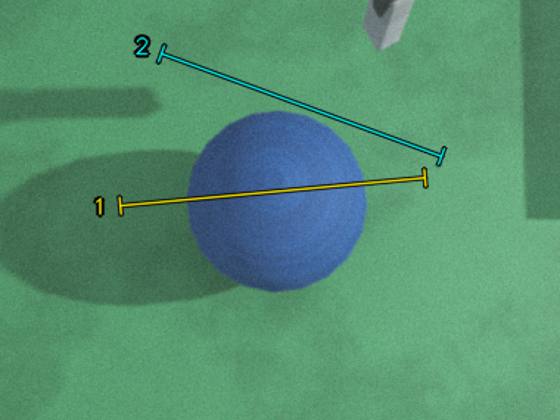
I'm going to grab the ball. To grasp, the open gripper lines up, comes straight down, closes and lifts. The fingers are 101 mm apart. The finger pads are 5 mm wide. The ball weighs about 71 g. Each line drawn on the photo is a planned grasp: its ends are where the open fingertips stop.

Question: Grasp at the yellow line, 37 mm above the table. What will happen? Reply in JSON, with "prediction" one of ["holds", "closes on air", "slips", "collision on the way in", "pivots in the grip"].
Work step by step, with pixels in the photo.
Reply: Open fingertips: (120, 205) and (425, 177)
Way in: clear.
The fingers overlap it by 23 mm from their tips.
Width at the pads: 57 mm
Once gripped, the pads press on it about 10° from head-on.
Weight: about 71 g
Center of mass: (276, 203), 3 mm horizontally from the middle of where it's gripped
The pads can hold that.
Answer: {"prediction": "holds"}
